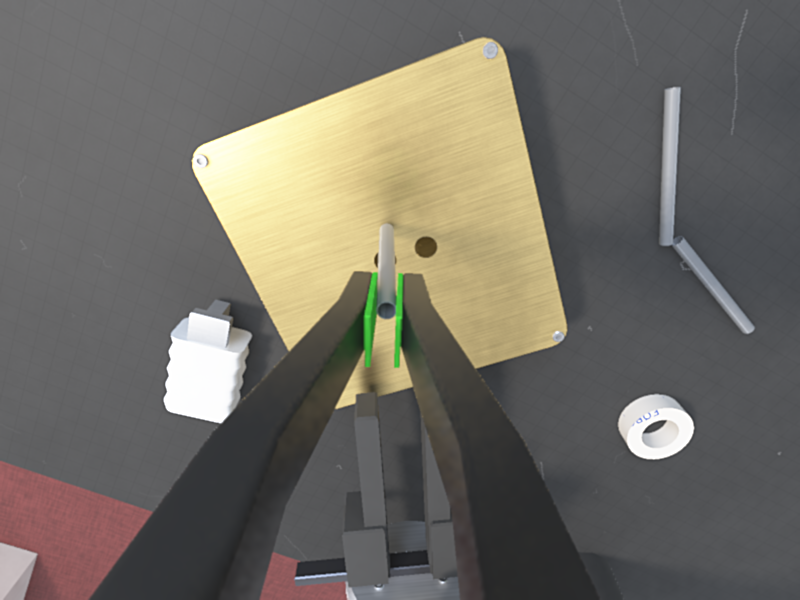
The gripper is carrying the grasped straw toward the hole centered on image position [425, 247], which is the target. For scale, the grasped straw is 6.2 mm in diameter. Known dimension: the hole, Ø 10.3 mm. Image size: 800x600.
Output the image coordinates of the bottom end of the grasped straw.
(386, 230)

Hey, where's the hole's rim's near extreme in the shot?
(425, 236)

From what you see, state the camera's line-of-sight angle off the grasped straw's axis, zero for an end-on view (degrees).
19 deg

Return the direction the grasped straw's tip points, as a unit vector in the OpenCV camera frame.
[-0.03, -0.46, 0.89]

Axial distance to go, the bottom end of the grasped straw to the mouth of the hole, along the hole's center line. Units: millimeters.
2 mm

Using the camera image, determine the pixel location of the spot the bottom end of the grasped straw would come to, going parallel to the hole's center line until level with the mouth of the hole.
(386, 229)

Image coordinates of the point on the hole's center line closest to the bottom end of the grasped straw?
(426, 248)

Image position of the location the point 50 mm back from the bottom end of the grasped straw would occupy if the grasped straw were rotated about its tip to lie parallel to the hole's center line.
(382, 274)

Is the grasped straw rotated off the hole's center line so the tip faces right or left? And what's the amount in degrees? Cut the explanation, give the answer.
left, 1 deg

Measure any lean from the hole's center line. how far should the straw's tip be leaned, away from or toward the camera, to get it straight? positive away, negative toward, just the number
+2°

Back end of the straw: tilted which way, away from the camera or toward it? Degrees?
Away from the camera, 2°

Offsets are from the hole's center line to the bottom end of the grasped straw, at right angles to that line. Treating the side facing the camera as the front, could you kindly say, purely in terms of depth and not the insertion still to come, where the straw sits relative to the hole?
In front of it

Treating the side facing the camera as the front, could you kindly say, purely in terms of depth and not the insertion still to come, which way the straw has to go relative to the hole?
Toward the back
